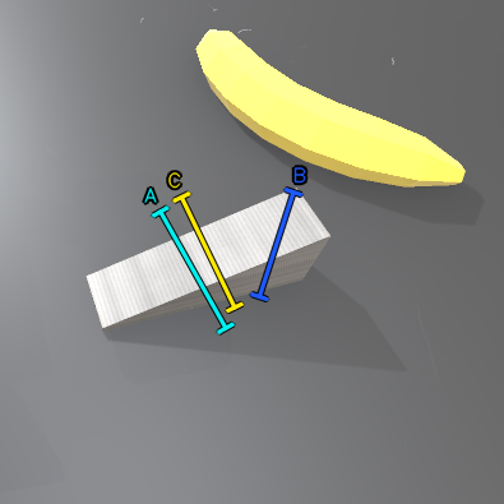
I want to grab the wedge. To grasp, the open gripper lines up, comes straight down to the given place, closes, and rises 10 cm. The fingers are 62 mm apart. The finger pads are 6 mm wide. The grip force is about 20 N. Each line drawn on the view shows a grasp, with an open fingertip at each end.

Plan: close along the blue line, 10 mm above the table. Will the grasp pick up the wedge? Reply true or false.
false
